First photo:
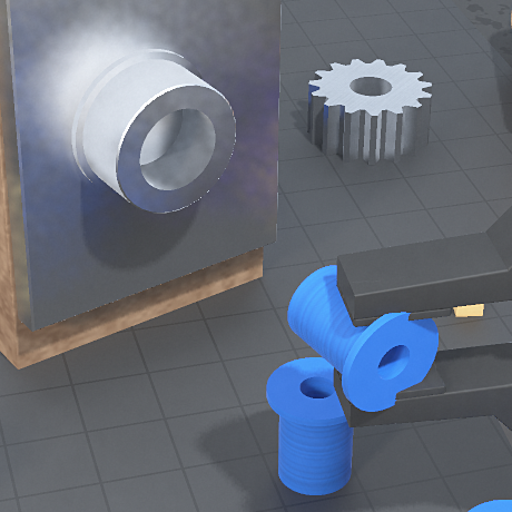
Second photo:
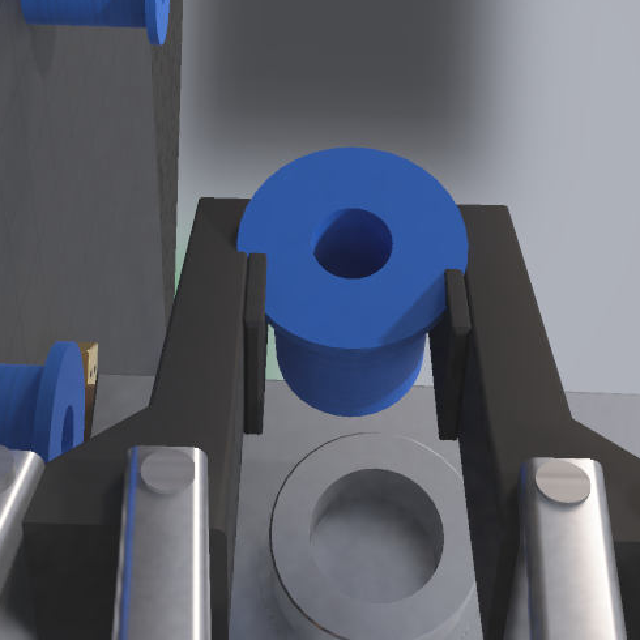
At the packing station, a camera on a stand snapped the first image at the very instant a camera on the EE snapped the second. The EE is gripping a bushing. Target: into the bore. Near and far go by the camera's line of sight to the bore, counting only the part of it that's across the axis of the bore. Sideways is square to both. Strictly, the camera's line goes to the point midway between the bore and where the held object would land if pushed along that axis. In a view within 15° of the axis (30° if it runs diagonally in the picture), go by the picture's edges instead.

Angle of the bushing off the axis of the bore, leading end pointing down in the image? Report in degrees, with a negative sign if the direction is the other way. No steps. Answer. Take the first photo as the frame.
-2

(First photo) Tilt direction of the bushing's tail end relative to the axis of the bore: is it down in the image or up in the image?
down
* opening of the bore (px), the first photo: [178, 149]
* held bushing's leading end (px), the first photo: [321, 301]
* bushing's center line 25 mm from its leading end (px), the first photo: [391, 360]
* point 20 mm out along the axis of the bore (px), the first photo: [224, 184]
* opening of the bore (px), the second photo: [376, 534]
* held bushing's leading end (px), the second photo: [349, 347]
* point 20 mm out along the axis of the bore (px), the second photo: [384, 494]
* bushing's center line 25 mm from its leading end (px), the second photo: [352, 246]
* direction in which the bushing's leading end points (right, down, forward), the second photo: [0.03, 0.56, 0.83]
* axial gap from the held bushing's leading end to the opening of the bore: 63.6 mm
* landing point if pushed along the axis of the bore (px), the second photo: [332, 508]
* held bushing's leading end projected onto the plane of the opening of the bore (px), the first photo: [165, 180]

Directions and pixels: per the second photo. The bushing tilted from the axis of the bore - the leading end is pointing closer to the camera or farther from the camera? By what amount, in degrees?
0 degrees
